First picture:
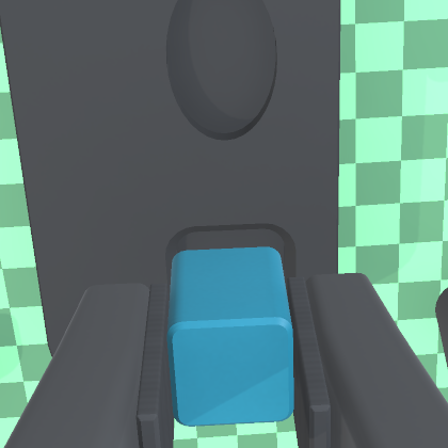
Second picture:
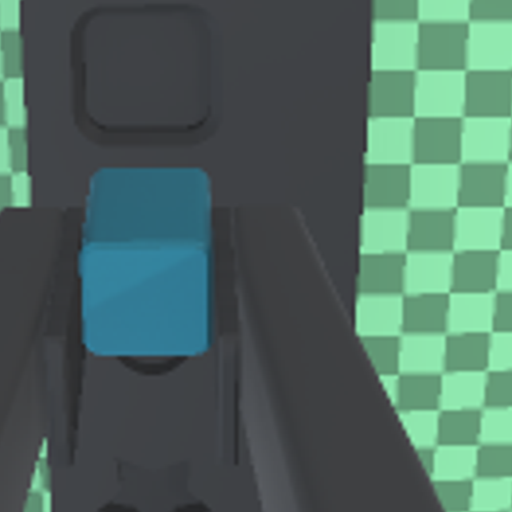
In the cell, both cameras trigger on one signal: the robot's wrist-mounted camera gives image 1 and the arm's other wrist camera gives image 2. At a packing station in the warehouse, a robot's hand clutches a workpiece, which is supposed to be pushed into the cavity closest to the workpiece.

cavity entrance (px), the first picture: (232, 284)
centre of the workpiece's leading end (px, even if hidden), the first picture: (228, 295)
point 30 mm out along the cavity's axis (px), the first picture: (237, 371)
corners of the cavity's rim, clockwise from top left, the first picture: (174, 237), (285, 232), (286, 328), (181, 333)
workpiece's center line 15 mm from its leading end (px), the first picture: (230, 345)
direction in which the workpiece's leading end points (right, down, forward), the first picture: [-0.07, -0.47, 0.88]
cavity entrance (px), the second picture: (147, 77)
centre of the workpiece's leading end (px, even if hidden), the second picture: (150, 219)
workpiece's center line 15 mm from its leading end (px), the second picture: (148, 270)
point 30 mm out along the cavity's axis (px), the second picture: (142, 155)
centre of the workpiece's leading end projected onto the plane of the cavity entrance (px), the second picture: (153, 144)
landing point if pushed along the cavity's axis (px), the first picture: (224, 226)

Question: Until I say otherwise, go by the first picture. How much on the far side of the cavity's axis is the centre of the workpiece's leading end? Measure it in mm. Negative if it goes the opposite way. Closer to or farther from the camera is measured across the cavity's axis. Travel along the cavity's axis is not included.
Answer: -11.3

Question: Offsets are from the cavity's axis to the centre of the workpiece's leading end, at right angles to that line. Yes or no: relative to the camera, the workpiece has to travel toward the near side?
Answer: No

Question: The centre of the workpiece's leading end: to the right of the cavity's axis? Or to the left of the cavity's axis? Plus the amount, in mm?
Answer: left, 0.8 mm

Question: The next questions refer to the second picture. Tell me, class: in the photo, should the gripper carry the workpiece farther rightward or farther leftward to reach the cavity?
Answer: It should carry it farther leftward.

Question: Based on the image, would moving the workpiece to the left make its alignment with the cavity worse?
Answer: No
